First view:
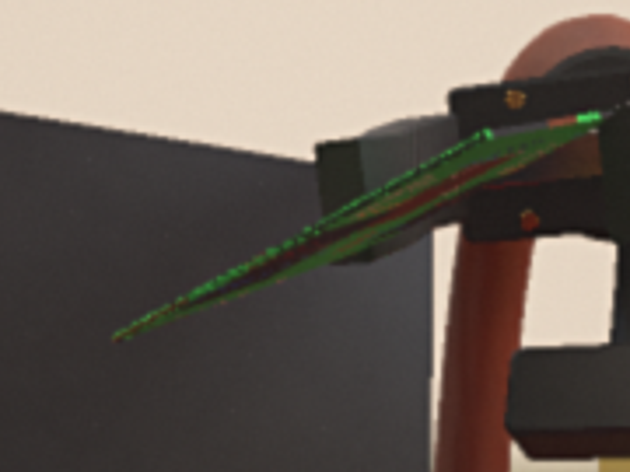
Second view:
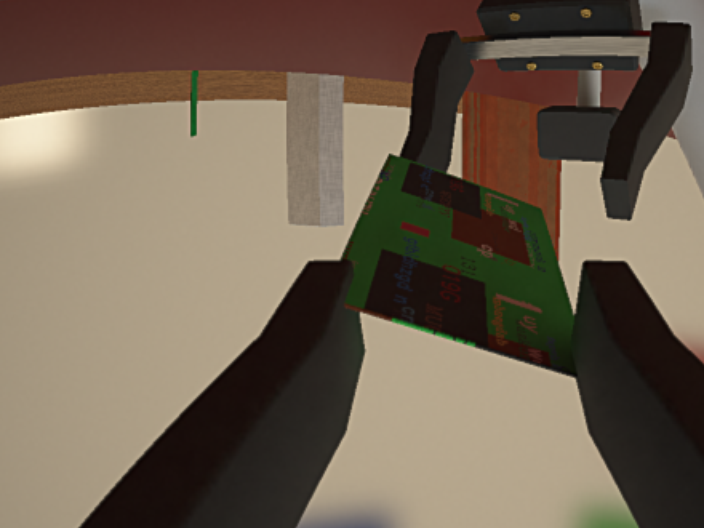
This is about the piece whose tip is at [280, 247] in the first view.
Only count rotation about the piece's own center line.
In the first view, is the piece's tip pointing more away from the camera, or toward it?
toward
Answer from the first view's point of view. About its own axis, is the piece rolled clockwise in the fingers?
no
